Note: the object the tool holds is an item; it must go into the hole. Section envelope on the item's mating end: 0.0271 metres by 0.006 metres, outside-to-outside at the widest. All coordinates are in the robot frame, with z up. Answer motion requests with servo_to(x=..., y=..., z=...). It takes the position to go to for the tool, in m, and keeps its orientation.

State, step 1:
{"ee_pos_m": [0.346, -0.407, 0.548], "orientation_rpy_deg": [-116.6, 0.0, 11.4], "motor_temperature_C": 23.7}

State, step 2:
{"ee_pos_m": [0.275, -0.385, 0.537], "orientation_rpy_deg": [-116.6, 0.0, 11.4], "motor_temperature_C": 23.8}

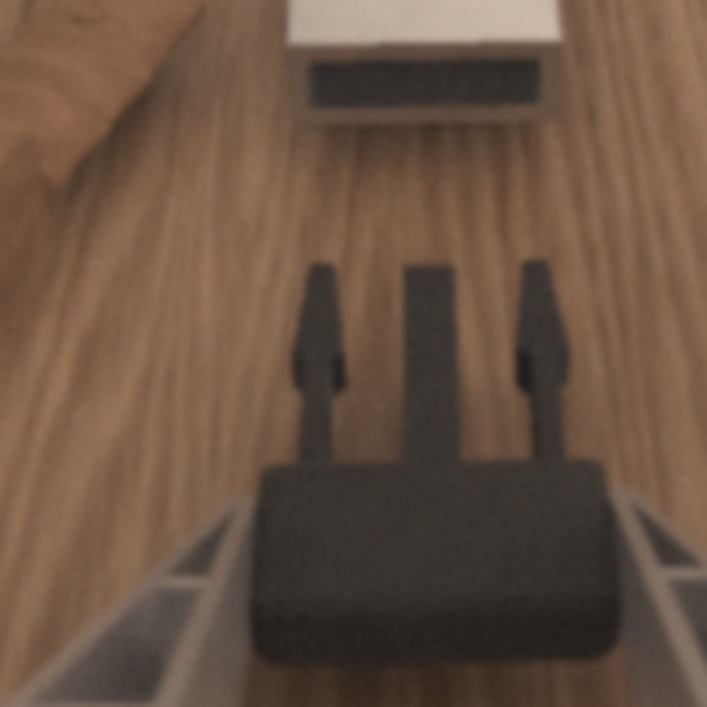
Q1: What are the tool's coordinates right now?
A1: [0.275, -0.385, 0.537]
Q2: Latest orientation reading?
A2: [-116.6, 0.0, 11.4]
